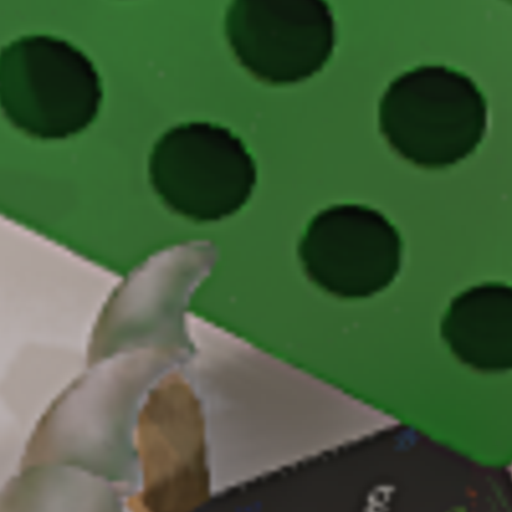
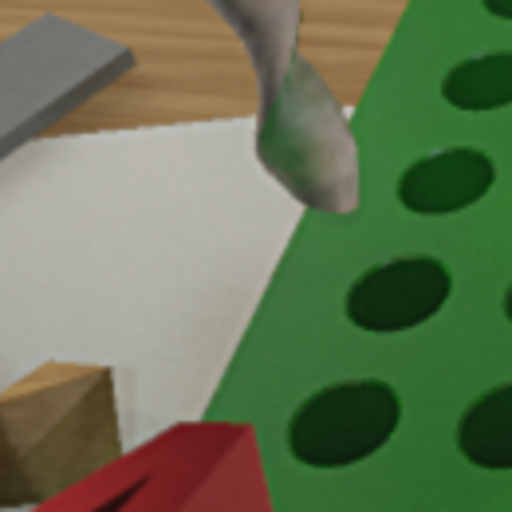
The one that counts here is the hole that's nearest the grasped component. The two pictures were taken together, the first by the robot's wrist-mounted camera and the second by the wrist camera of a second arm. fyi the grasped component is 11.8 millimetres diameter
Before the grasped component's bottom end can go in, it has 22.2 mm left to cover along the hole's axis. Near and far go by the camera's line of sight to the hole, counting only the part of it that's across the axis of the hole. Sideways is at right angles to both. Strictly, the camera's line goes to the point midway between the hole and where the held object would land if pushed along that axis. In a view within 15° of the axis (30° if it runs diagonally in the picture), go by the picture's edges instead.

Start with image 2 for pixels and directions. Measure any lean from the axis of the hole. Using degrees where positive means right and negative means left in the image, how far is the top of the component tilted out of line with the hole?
2°
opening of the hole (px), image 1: (203, 173)
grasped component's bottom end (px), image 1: (178, 270)
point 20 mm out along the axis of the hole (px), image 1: (176, 232)
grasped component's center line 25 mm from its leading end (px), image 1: (137, 356)
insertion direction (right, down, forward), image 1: [0.00, -0.46, 0.89]
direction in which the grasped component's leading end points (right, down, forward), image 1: [0.00, -0.42, 0.91]
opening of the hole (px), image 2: (398, 292)
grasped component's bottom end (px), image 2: (322, 194)
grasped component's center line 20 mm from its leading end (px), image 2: (281, 79)
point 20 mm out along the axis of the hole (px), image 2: (358, 192)
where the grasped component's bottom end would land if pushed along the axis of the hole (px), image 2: (369, 305)
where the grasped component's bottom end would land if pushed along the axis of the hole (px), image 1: (208, 202)

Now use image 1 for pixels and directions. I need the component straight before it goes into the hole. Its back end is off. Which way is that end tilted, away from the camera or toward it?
Toward the camera.

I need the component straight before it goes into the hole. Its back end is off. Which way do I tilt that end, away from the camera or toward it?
Away from the camera.
